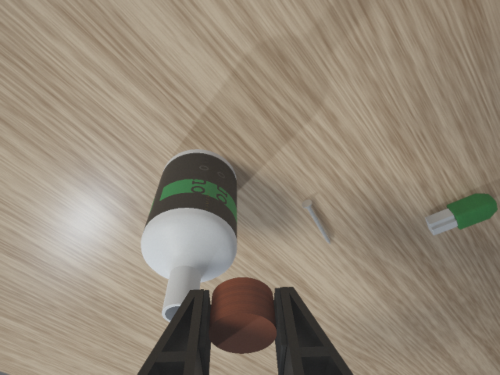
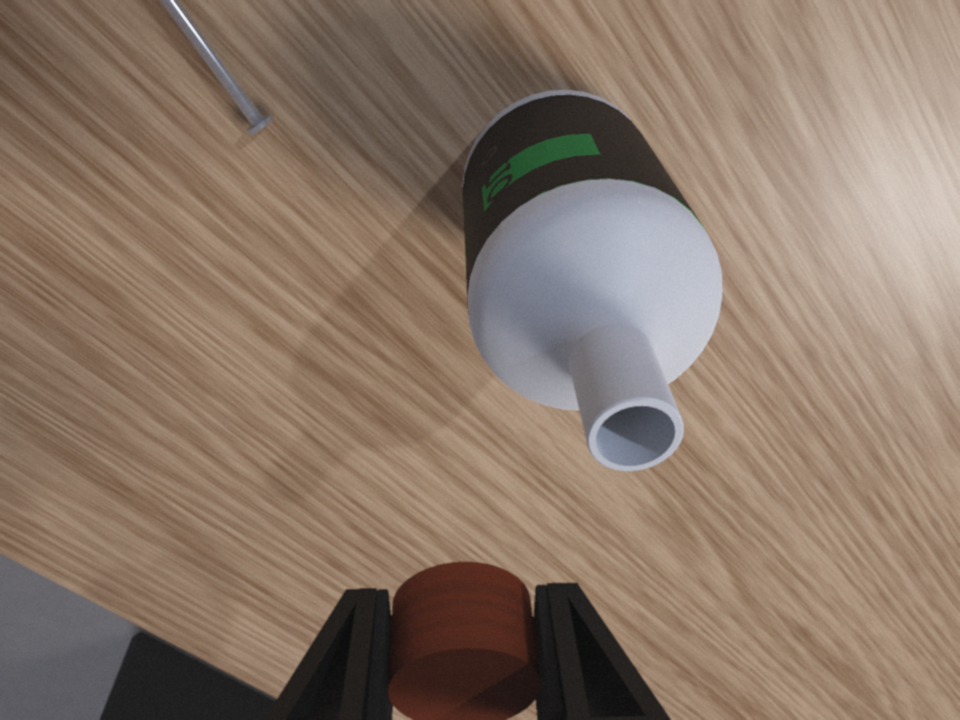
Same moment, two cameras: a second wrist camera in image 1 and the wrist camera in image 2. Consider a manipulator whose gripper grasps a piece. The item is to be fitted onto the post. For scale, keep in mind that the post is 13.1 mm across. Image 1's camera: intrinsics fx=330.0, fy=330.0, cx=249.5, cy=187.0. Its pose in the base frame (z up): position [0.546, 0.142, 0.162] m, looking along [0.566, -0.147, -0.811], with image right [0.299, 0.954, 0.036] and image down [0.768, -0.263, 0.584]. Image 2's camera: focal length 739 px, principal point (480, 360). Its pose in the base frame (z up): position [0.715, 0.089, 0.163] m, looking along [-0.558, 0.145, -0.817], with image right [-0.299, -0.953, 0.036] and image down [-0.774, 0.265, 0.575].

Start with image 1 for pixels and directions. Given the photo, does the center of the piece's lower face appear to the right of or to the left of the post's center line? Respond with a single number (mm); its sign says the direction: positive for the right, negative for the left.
21
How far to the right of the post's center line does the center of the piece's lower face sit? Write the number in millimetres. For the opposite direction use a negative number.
21
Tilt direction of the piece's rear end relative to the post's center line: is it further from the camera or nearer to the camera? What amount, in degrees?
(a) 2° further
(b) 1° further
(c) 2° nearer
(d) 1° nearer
c
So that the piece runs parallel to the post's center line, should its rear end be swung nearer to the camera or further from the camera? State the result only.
Further
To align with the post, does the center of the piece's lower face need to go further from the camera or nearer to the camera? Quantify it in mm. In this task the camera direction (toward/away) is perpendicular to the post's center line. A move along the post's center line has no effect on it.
Further, 25 mm
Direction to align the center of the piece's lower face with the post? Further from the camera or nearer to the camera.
Further
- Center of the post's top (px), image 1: (179, 314)
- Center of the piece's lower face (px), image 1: (242, 297)
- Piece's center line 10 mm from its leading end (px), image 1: (242, 325)
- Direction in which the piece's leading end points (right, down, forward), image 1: [-0.02, -0.55, 0.84]
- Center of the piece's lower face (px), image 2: (461, 603)
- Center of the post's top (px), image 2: (635, 436)
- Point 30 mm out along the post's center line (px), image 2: (696, 631)
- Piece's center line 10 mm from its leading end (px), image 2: (464, 670)
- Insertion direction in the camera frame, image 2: [-0.04, -0.58, 0.82]
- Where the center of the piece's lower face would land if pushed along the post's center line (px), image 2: (460, 551)
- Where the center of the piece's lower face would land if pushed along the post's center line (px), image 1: (242, 274)
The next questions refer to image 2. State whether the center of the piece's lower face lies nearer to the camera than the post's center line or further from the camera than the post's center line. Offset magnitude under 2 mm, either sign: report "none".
Further
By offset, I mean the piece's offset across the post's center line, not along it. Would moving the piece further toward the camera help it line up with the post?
Yes
